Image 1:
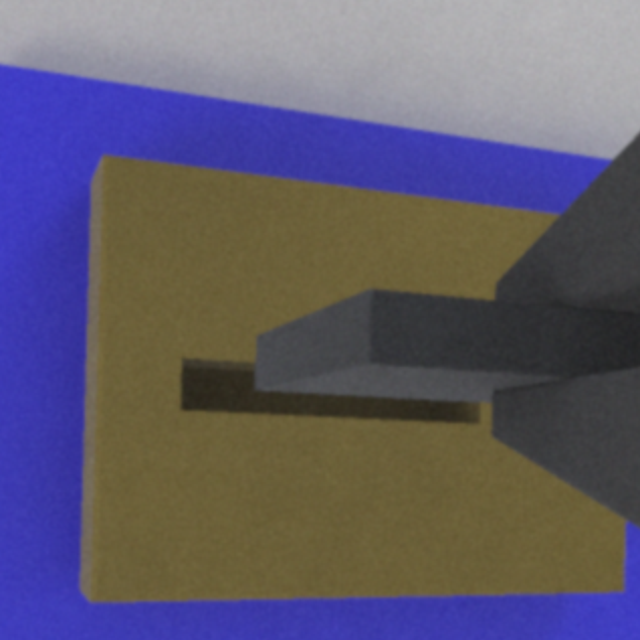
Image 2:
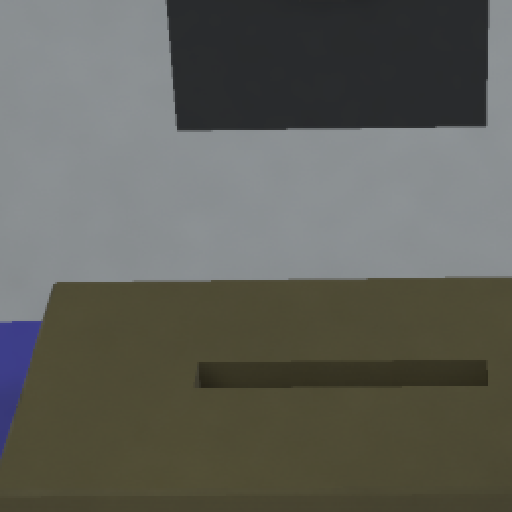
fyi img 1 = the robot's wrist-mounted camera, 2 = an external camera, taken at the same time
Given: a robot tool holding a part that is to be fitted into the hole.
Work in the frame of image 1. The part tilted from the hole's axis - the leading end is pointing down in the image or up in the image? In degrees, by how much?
0°
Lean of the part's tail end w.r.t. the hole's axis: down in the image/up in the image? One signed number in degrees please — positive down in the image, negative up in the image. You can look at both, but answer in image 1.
0
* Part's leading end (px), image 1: (447,375)
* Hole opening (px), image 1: (338,392)
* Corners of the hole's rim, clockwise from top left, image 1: (181,357), (481,377), (479,424), (180,410)
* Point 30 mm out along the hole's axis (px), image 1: (399,382)
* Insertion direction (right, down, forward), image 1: [-0.42, -0.01, 0.91]
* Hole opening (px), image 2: (341,374)
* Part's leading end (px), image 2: (332,120)
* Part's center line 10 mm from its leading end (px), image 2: (330,62)
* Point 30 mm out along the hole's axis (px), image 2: (335,221)
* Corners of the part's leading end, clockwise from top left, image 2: (181,114), (485,109), (486,127), (177,131)
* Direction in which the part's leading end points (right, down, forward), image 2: [0.04, 0.82, 0.57]
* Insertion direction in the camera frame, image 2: [0.04, 0.82, 0.57]
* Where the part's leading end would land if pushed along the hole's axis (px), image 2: (341,373)
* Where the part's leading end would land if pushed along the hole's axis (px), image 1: (338,393)
